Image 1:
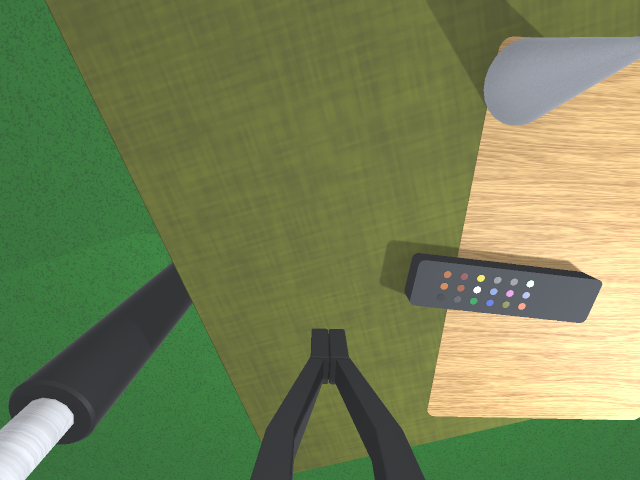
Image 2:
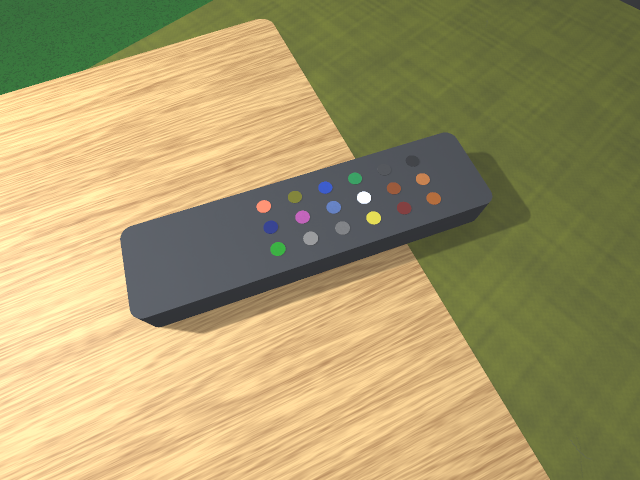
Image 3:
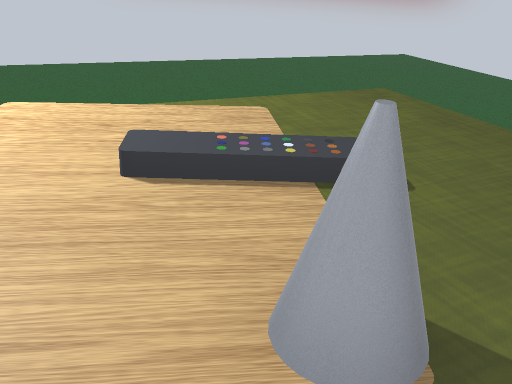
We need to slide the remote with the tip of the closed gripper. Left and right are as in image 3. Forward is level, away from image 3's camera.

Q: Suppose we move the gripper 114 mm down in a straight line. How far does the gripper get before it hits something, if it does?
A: All the way
